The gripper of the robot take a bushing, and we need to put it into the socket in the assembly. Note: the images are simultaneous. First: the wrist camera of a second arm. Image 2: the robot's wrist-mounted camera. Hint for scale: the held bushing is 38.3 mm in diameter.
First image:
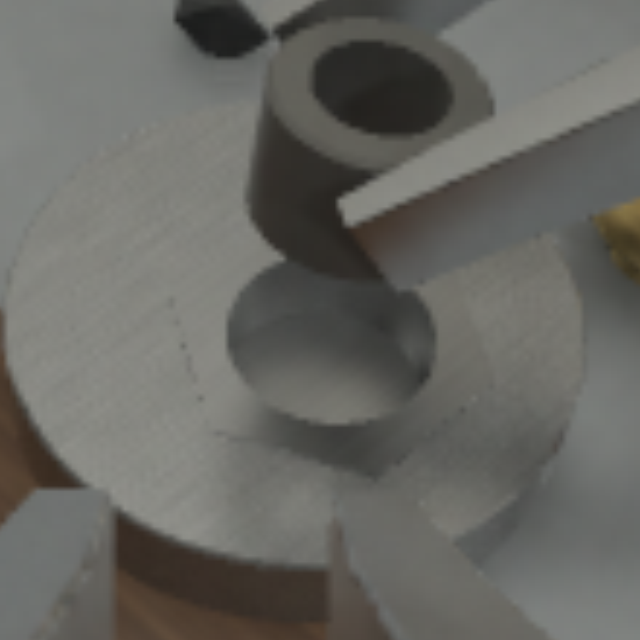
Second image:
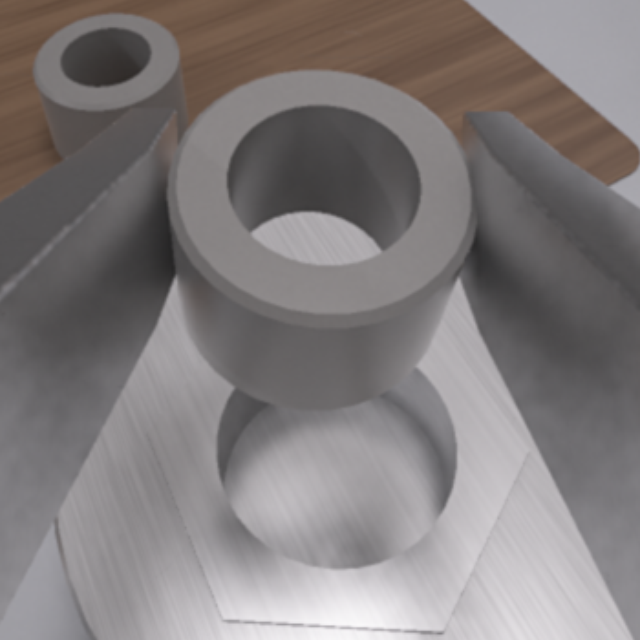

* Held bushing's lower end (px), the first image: (351, 203)
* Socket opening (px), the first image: (331, 336)
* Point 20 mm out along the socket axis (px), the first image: (342, 273)
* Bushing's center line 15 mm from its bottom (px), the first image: (368, 137)
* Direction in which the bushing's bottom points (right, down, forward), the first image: [-0.10, 0.57, 0.81]
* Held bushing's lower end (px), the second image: (310, 281)
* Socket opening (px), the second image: (336, 441)
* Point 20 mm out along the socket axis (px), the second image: (338, 387)
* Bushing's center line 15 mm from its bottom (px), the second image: (318, 226)
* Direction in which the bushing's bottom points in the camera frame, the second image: [-0.05, 0.62, 0.78]
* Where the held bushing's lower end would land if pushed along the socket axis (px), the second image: (310, 425)
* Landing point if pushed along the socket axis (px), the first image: (324, 356)
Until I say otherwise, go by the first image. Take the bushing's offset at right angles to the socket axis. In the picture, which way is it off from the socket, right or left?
left
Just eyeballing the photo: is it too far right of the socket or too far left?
It's too far left.
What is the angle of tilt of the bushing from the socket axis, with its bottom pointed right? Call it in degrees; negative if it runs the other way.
-3.6
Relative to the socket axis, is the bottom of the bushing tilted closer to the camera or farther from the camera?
Closer
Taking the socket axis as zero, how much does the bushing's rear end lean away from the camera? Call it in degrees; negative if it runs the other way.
5.8
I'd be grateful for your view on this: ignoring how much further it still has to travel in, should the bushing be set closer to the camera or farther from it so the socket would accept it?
farther
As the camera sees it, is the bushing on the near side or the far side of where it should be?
the near side
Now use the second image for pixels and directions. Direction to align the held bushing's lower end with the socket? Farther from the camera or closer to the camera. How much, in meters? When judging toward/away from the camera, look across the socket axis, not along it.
0.0028 m closer
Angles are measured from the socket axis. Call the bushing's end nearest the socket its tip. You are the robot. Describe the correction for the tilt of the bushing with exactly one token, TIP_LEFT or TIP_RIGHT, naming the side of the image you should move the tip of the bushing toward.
TIP_RIGHT
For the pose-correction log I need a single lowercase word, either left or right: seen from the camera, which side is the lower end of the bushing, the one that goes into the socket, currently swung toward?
left
